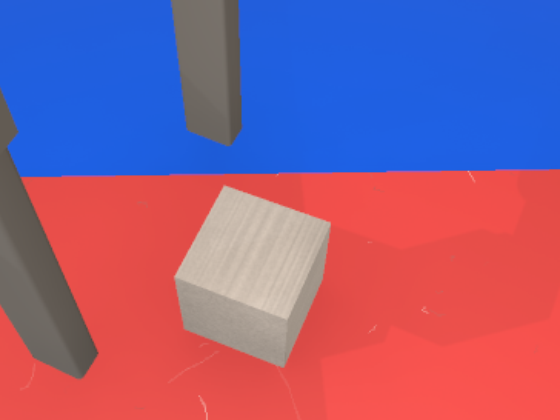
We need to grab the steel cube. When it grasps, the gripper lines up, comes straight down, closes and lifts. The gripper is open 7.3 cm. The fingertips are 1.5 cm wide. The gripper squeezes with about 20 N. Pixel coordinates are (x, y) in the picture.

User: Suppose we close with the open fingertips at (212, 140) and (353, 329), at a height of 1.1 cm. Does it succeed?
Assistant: No
